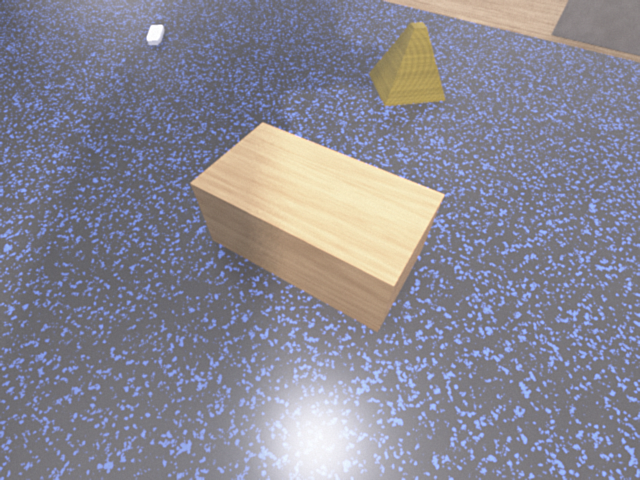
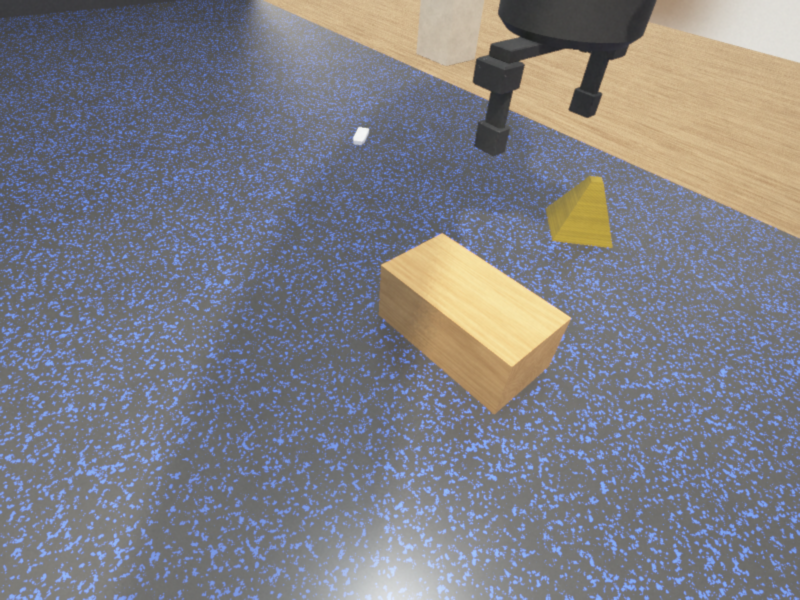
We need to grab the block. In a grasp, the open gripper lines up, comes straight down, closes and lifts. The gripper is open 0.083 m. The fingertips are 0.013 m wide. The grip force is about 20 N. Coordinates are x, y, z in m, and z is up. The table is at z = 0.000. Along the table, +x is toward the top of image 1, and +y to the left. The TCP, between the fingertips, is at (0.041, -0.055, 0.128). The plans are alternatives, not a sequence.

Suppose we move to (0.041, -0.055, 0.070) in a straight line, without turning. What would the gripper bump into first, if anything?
Nothing

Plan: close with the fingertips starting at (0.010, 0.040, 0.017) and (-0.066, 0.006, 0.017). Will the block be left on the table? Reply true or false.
true

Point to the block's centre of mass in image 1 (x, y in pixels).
(316, 220)

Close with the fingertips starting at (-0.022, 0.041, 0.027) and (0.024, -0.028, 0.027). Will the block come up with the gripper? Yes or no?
No

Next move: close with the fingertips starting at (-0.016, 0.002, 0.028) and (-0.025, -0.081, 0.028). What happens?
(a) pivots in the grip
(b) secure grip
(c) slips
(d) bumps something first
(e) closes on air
d

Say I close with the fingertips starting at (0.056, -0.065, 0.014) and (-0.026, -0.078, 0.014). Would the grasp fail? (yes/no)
yes

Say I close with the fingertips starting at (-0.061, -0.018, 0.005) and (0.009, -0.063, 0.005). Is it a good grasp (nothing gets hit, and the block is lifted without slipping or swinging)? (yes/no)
yes

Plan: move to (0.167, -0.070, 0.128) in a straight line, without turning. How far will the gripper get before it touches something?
All the way

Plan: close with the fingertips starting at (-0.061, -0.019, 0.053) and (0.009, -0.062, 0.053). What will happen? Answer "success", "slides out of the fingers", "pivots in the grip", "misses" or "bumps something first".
misses

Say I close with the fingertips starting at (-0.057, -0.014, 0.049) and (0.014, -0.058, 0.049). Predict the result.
The fingers miss it, and close on air.
